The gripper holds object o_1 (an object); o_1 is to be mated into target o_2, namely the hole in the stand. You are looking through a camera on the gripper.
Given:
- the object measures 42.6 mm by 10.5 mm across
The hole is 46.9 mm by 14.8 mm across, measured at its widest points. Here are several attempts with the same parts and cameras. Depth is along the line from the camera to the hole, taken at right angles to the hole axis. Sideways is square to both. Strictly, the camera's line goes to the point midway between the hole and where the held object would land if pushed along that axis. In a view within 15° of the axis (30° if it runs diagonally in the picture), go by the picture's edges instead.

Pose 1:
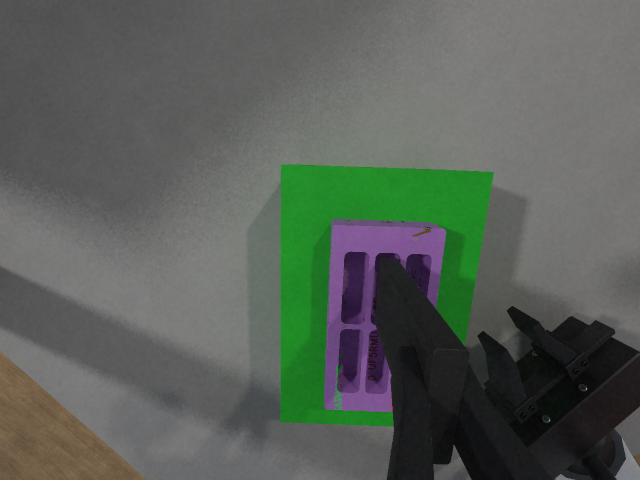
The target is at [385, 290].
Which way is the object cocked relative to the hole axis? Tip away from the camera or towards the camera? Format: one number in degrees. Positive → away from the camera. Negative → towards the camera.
0.0

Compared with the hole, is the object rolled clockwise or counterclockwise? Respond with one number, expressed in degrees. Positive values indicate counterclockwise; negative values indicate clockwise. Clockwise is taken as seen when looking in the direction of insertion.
0.0

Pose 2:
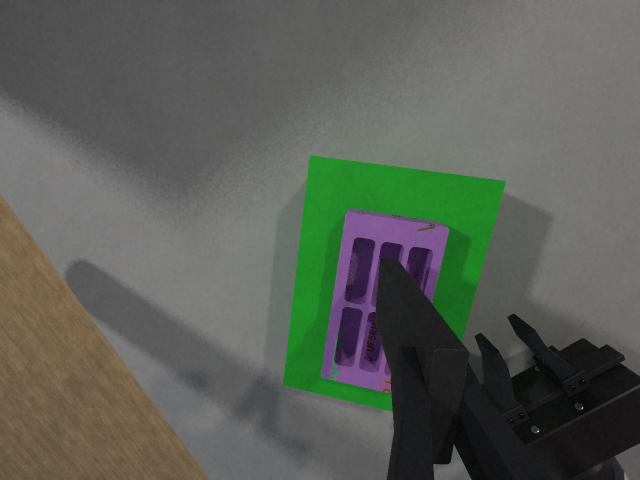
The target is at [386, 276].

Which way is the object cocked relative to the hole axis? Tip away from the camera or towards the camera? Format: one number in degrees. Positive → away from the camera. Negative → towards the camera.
-2.3

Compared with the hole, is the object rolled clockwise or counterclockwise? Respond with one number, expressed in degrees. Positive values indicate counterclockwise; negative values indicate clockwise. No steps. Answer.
5.5

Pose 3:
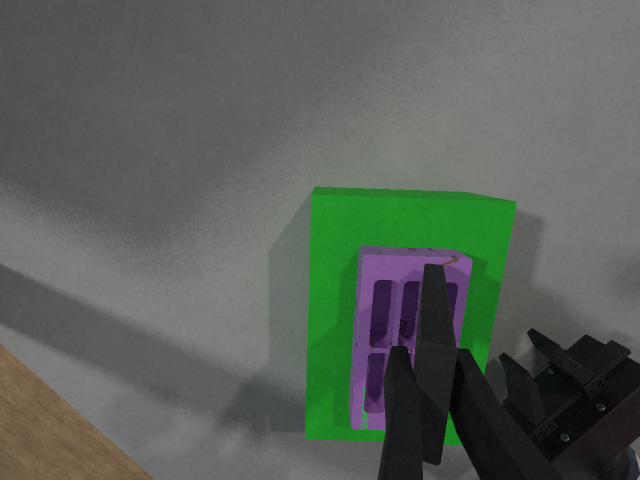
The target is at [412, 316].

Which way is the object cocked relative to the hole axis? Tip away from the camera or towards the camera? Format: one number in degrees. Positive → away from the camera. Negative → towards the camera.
12.6

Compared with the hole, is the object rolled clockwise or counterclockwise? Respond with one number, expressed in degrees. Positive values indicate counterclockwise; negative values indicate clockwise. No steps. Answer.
0.0

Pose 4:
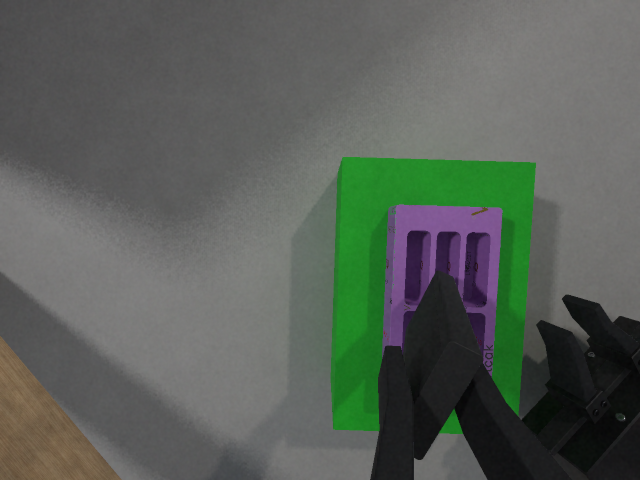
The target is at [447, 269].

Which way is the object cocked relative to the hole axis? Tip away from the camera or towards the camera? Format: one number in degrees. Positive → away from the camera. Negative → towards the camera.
13.5

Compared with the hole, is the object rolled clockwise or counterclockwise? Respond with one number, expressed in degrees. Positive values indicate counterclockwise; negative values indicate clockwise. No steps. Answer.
-21.0

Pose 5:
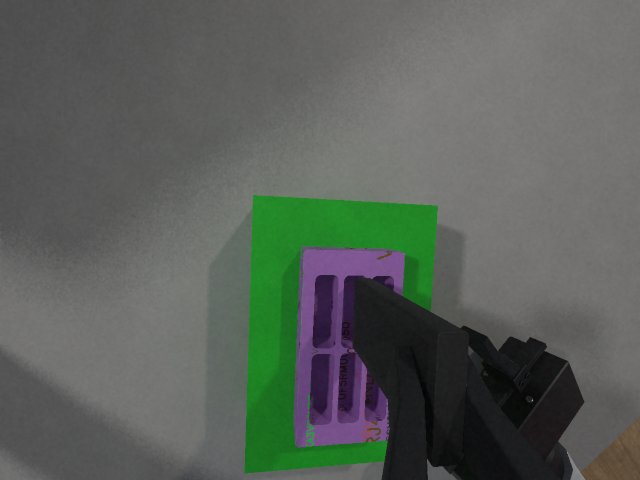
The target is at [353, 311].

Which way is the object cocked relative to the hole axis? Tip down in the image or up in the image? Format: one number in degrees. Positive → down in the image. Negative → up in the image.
0.7

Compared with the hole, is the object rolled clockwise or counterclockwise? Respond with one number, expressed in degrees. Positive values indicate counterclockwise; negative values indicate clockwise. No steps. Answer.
0.6
